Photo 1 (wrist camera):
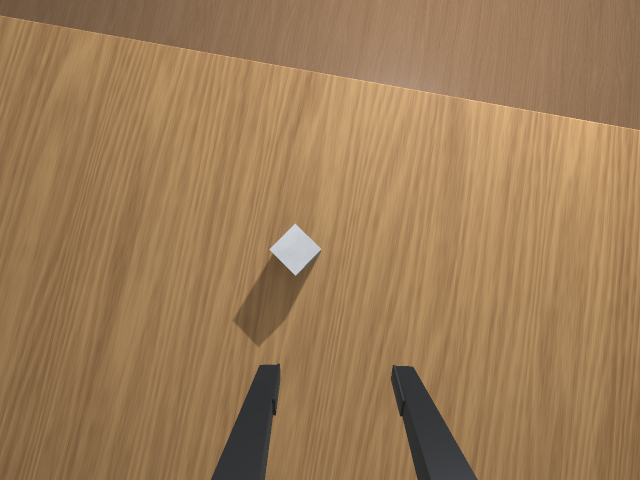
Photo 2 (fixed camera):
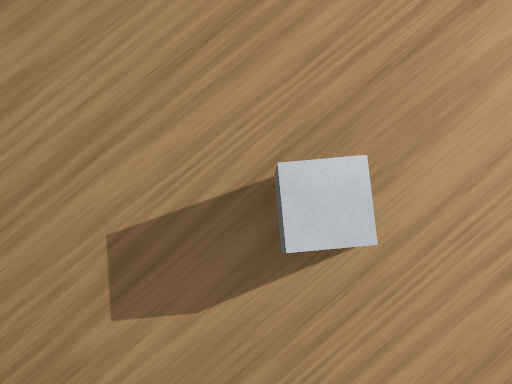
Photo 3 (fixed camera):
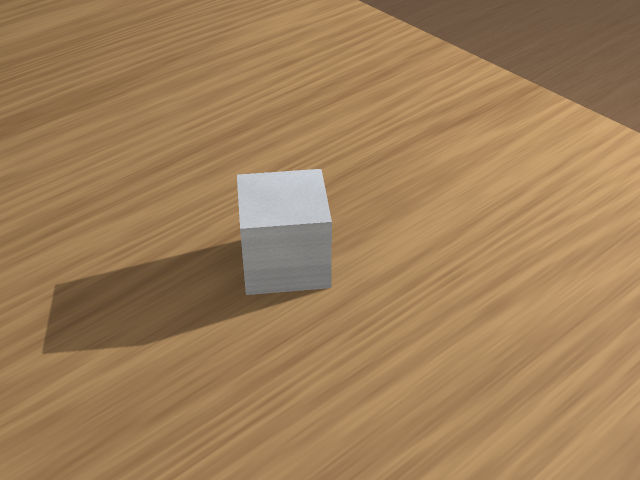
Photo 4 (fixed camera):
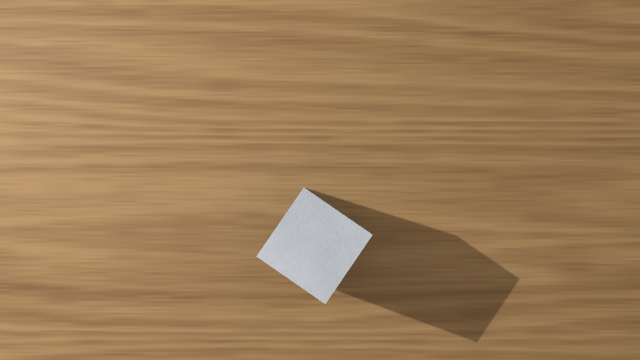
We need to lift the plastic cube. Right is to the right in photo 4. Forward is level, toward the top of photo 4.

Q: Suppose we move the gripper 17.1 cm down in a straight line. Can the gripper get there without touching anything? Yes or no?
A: No
